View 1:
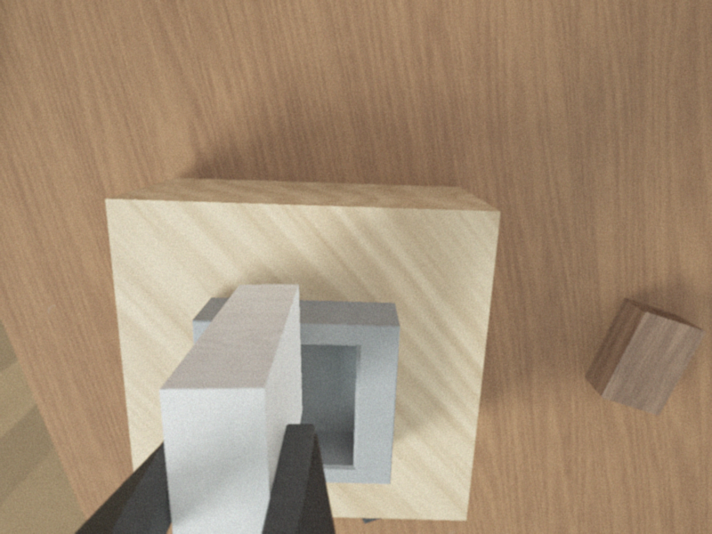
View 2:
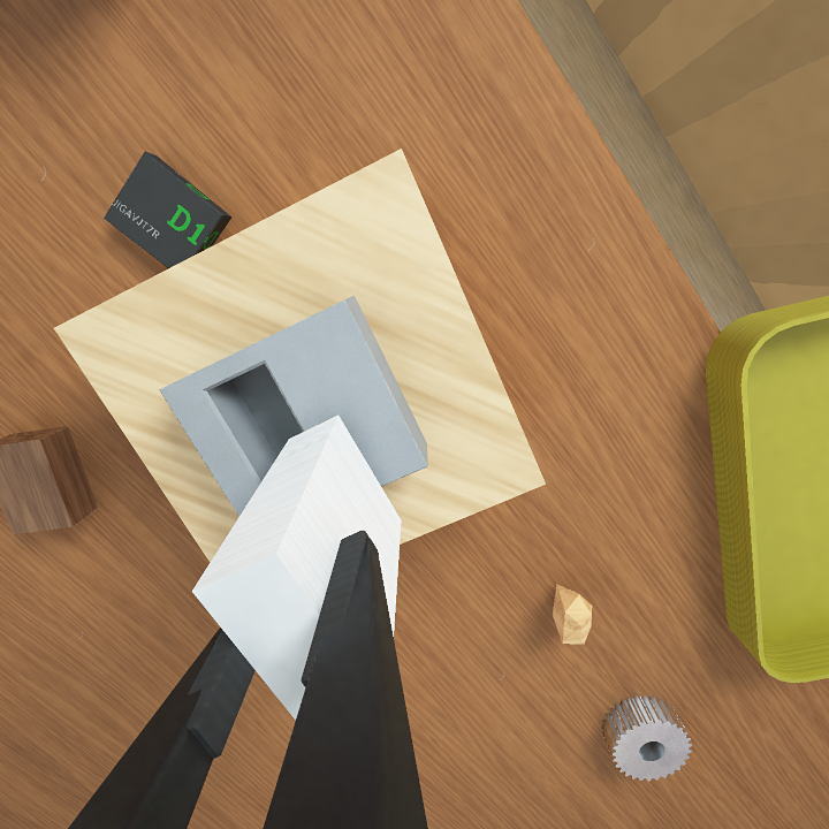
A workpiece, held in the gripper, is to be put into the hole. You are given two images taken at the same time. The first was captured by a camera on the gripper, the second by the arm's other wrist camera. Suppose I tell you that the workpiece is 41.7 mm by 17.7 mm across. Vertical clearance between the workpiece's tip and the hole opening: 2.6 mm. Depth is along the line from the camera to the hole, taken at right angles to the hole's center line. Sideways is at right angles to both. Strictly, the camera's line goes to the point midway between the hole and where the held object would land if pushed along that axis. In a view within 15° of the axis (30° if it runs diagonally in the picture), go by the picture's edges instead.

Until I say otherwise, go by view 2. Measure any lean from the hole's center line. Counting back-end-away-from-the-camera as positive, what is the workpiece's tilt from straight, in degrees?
2.8 degrees
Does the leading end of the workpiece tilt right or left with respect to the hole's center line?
Left
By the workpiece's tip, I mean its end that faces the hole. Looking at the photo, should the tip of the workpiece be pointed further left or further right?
It should be pointed further right.
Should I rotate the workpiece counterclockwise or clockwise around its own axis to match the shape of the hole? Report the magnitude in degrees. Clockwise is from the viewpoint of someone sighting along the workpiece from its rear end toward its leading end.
1.8° clockwise
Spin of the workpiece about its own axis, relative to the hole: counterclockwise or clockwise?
Counterclockwise
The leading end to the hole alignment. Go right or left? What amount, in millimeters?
27.5 mm left
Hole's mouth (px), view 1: [324, 408]
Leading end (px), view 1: [271, 349]
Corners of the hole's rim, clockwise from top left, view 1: [292, 345], [357, 347], [353, 467], [292, 465]
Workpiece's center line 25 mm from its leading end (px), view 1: [258, 385]
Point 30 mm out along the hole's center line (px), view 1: [317, 468]
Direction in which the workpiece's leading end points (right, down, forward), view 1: [-0.03, -0.22, 0.97]
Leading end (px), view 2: [346, 480]
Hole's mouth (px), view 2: [270, 440]
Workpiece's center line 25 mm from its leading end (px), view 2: [333, 524]
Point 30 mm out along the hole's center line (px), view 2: [236, 479]
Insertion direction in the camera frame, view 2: [0.00, -0.27, 0.96]
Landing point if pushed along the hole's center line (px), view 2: [347, 477]
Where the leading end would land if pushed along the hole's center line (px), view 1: [273, 345]
